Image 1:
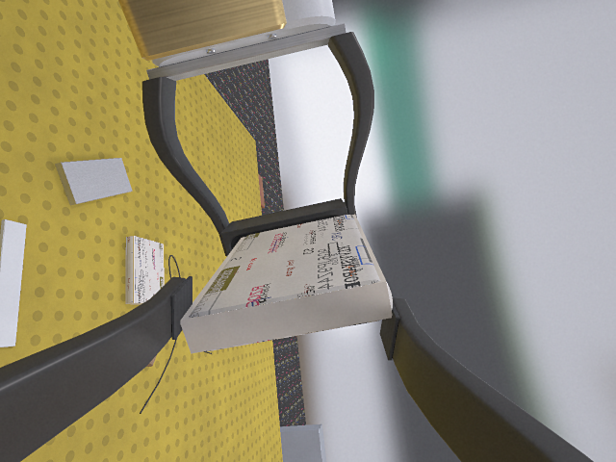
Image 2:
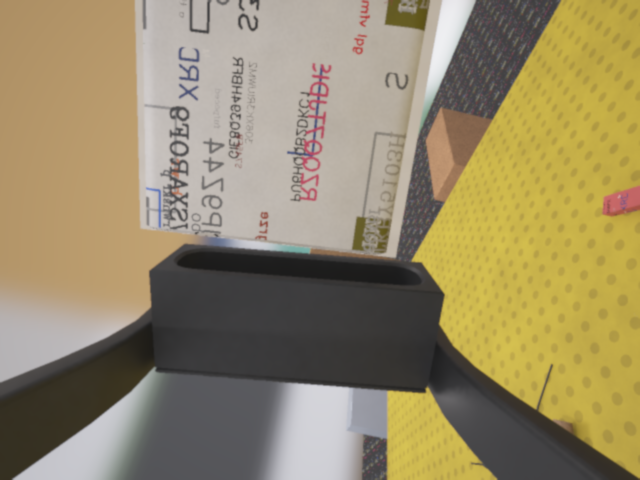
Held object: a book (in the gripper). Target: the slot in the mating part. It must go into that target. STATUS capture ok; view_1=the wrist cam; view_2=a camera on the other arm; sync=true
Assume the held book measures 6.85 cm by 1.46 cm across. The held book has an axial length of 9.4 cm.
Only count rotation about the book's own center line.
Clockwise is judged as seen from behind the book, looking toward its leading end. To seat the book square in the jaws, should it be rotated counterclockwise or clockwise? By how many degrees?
18° clockwise
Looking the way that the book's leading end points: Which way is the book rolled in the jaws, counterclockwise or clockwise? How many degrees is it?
18° counterclockwise
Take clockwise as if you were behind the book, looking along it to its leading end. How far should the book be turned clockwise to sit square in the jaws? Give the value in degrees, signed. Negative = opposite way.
+18
